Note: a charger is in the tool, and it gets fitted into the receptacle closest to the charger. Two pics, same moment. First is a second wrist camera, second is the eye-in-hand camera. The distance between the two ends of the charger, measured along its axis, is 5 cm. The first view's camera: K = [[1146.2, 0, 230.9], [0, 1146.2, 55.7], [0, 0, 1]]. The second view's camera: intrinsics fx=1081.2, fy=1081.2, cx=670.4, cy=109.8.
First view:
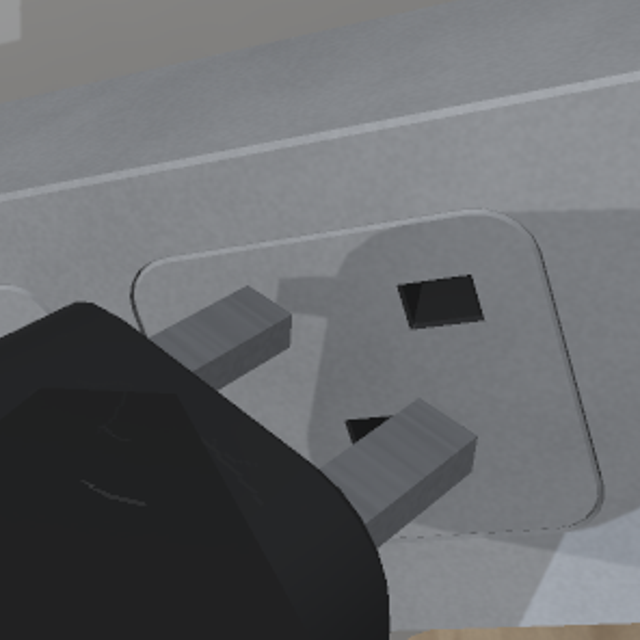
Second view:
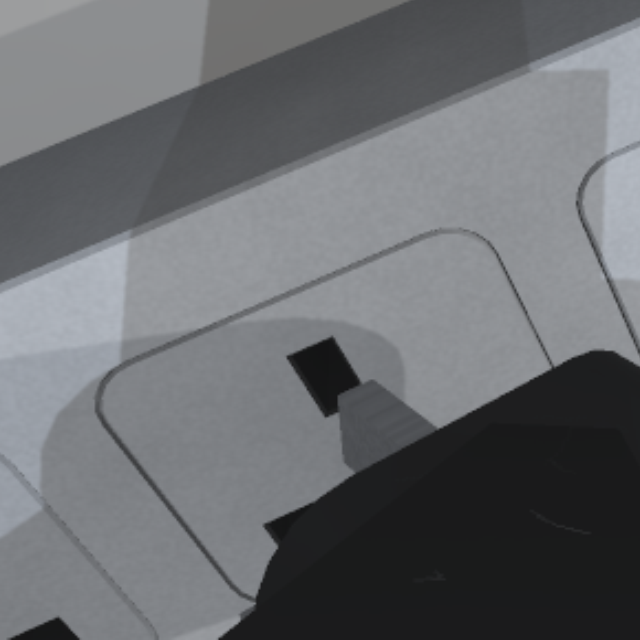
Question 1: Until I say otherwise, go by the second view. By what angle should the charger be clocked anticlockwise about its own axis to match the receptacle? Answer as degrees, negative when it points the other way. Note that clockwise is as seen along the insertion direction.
+21.9
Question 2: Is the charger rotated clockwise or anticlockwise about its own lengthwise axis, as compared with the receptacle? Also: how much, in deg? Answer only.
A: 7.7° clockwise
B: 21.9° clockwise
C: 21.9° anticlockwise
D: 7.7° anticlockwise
B
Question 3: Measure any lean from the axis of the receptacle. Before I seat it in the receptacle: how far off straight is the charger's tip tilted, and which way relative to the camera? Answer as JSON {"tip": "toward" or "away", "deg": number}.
{"tip": "away", "deg": 4.4}
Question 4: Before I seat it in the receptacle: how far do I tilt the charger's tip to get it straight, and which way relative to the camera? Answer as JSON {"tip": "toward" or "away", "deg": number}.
{"tip": "toward", "deg": 4.4}
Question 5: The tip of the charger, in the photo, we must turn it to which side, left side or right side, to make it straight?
right
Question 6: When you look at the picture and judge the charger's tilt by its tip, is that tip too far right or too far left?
The tip is too far left.
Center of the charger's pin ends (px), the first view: (346, 446)
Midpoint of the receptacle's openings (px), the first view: (360, 394)
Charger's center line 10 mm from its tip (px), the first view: (274, 498)
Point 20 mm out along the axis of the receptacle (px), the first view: (323, 533)
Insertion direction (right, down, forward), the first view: [0.26, -0.35, 0.90]
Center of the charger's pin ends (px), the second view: (360, 478)
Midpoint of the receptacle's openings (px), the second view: (359, 426)
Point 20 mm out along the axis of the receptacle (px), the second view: (361, 565)
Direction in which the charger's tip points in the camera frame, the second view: [-0.73, -0.27, 0.63]
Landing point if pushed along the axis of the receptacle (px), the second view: (359, 426)
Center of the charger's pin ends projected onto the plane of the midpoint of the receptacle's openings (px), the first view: (360, 394)
